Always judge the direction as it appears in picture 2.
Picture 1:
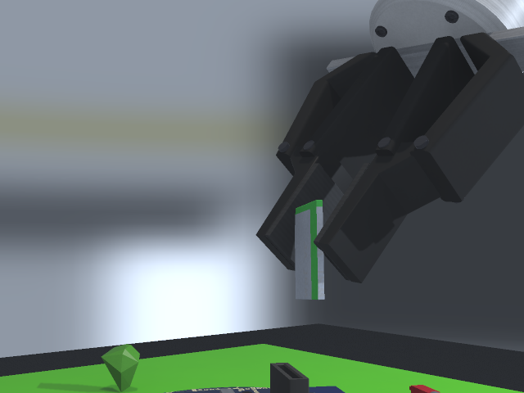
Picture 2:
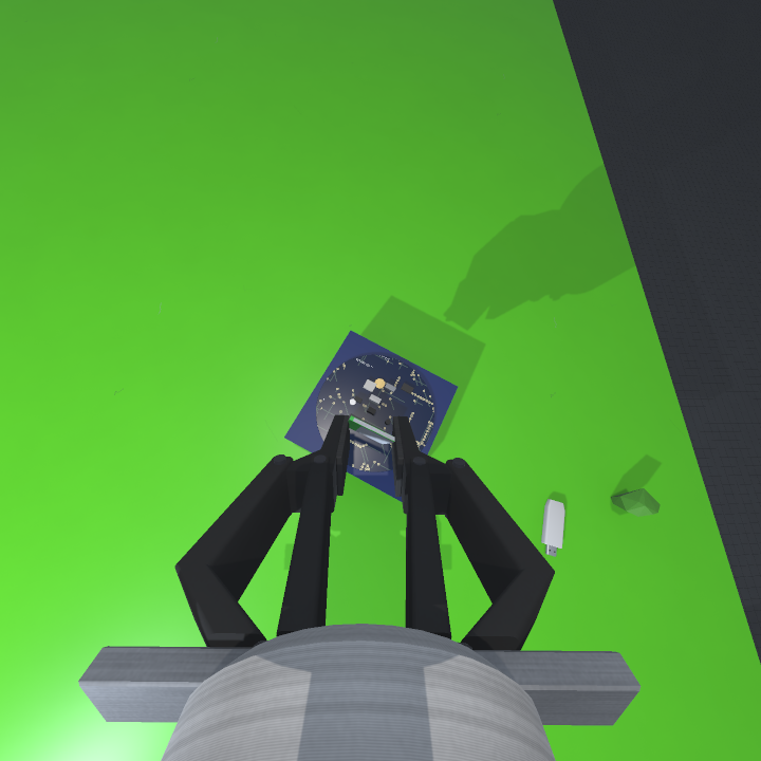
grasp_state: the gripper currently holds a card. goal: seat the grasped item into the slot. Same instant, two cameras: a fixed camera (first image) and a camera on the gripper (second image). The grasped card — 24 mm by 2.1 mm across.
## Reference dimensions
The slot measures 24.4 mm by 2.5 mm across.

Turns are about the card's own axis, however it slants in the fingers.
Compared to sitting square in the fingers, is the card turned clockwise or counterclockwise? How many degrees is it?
24 degrees clockwise
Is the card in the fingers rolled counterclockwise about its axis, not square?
no
